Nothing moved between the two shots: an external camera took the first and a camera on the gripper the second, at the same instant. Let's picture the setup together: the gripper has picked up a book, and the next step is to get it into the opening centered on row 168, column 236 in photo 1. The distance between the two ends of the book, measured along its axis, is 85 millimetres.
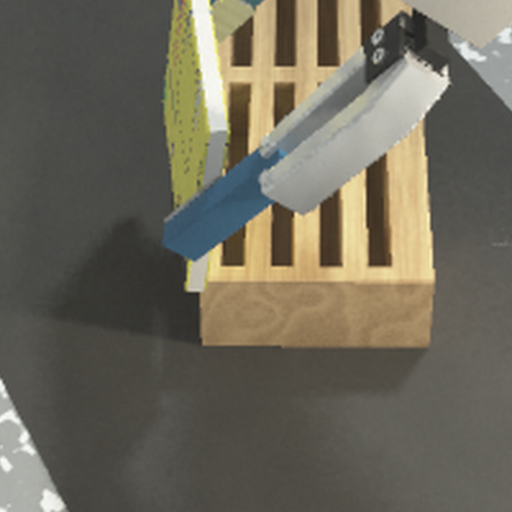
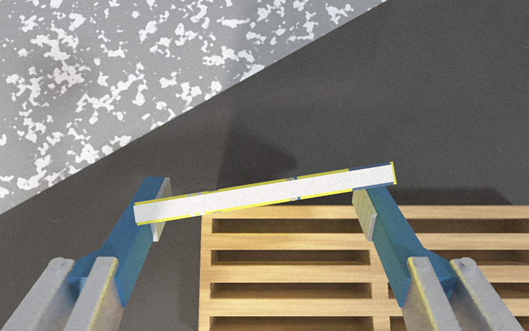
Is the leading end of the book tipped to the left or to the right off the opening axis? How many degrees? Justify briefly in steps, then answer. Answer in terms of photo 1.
Leading end at x=183, y=192
50 mm back along its center line: x=195, y=101
If it were straight, that would be at x=178, y=99
The difference has a component of 16.2 px to the right
At about 2.79 px/mm, that's 16.2 / 2.79 = 5.8 mm
Its rear end leans asin(5.8 / 50) = 7° that way, so its leading end points to the left
Answer: 7° left
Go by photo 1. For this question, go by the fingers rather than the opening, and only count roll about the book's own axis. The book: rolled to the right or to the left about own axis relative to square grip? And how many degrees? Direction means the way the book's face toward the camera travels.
9° right
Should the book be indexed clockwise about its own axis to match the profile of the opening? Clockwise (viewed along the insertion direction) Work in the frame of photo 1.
Yes
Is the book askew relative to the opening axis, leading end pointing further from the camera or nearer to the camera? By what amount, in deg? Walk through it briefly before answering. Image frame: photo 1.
If it were straight, the book would be seen about 40° from end-on
It's seen about 40° from end-on
Its rear end leans 40 - 40 = 0°
Answer: 0°
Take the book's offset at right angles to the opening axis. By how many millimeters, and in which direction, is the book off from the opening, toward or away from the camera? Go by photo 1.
13.0 mm toward the camera
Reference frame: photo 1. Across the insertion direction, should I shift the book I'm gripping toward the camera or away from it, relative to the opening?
I should shift it away from the camera.
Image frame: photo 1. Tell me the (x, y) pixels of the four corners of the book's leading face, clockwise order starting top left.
x=165, y=103, x=179, y=103, x=203, y=290, x=187, y=291
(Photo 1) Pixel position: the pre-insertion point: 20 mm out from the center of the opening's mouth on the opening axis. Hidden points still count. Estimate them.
x=235, y=133
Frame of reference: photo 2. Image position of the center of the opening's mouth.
x=290, y=225
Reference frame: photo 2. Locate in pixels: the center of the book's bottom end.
x=265, y=191
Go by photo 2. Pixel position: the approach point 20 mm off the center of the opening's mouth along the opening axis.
x=293, y=225
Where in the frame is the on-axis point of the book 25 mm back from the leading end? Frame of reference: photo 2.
x=265, y=191
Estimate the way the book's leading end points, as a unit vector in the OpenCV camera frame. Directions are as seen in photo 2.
[0.01, 0.05, 1.00]
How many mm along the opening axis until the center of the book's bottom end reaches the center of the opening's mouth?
3.5 mm
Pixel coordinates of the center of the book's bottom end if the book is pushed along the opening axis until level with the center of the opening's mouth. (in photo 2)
x=265, y=191
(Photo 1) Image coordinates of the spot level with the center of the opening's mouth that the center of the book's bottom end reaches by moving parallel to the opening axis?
x=183, y=198
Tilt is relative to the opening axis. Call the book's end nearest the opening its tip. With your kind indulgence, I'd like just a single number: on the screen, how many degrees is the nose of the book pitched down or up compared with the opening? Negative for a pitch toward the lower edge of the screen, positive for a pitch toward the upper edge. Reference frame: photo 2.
+7°
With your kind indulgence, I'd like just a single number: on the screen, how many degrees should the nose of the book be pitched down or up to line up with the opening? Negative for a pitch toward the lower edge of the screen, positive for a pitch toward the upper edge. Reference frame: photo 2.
-7°
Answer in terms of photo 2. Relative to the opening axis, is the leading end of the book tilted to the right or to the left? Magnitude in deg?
0°
